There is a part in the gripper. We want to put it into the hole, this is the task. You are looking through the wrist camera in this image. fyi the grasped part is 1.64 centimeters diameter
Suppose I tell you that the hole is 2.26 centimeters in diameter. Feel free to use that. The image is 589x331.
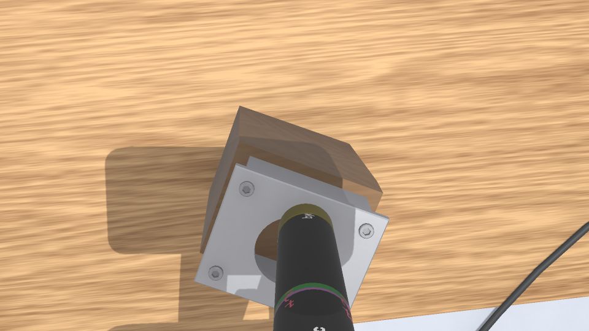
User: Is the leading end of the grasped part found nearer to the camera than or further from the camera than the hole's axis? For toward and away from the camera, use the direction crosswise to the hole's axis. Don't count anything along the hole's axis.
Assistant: nearer
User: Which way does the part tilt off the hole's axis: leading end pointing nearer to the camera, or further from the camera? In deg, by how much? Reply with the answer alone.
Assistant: 0 deg
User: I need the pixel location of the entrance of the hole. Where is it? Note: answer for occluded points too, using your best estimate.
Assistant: (291, 252)
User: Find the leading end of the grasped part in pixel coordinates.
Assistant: (305, 228)
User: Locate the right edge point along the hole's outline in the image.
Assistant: (328, 250)
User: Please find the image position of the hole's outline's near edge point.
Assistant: (289, 217)
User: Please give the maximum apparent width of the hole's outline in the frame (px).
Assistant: 74
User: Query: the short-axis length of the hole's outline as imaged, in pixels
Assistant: 68
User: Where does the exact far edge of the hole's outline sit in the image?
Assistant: (292, 286)
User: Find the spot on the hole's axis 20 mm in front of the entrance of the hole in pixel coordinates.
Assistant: (291, 281)
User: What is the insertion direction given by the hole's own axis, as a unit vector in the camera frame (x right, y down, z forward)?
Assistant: [-0.01, -0.25, 0.97]
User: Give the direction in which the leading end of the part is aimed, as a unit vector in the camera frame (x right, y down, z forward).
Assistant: [-0.01, -0.25, 0.97]
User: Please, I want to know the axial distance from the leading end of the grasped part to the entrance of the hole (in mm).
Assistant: 0
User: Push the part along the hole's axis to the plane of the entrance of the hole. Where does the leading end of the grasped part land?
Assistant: (305, 228)
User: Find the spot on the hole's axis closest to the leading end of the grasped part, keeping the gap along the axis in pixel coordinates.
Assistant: (291, 252)
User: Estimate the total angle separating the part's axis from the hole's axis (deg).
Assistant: 0
